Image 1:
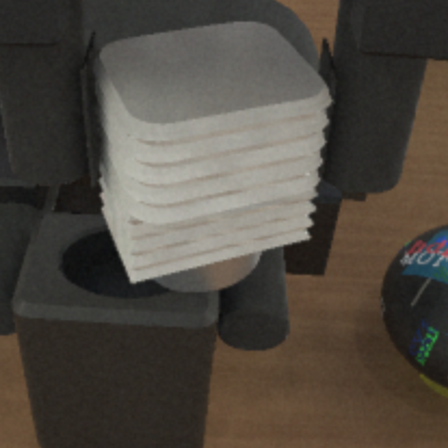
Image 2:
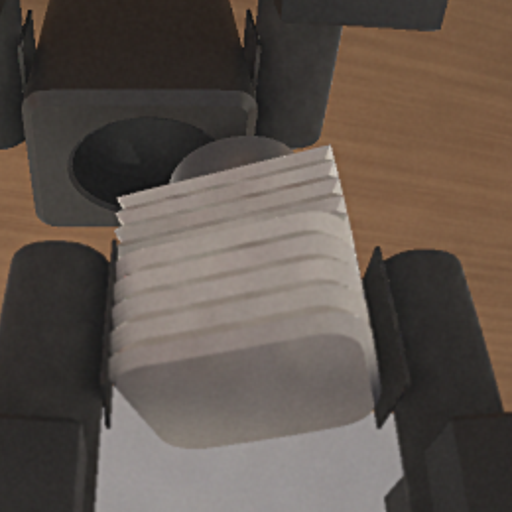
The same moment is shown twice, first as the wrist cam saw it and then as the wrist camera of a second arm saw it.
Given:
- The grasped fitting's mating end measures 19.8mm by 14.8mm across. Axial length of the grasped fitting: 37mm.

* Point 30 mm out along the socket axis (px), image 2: (150, 333)

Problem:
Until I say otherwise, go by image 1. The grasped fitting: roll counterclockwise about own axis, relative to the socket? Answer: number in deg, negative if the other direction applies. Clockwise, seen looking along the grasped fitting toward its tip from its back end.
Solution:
+22

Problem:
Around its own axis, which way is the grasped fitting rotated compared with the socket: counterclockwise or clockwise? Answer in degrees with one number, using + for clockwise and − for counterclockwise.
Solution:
-22

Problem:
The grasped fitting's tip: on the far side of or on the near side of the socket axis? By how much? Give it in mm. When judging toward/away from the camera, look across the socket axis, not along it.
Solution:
Near side, 1 mm
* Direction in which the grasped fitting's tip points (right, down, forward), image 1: [-0.03, 0.71, 0.71]
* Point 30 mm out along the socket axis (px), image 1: (126, 103)

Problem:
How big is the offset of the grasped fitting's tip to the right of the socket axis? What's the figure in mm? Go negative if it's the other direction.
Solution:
+13

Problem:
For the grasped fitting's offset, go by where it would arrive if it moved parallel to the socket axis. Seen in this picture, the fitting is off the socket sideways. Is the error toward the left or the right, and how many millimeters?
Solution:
Toward the right, 13 mm
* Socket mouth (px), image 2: (147, 169)
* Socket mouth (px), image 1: (127, 259)

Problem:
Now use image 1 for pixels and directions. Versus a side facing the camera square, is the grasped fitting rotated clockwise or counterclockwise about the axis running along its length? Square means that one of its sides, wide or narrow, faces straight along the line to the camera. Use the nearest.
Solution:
Counterclockwise

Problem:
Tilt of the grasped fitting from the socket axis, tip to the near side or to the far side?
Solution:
Far side
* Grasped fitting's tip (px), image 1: (203, 260)

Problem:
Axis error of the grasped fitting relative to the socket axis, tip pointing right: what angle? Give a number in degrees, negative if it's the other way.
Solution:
+2

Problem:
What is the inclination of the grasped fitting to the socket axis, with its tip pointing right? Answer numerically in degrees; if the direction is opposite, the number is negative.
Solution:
+2
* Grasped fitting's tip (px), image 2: (234, 173)
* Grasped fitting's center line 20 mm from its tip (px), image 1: (206, 166)

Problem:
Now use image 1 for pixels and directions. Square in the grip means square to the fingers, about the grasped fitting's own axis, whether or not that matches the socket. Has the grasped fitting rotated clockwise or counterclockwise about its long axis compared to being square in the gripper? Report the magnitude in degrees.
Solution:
Counterclockwise, 21°
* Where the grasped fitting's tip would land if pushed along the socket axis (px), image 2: (234, 170)
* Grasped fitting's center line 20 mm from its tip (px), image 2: (243, 280)
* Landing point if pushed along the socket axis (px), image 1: (203, 263)

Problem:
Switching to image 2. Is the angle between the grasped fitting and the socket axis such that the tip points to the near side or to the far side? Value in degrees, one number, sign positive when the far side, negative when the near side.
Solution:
-3

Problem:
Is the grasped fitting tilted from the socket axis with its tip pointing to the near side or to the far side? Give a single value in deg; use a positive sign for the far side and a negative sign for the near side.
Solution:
-3
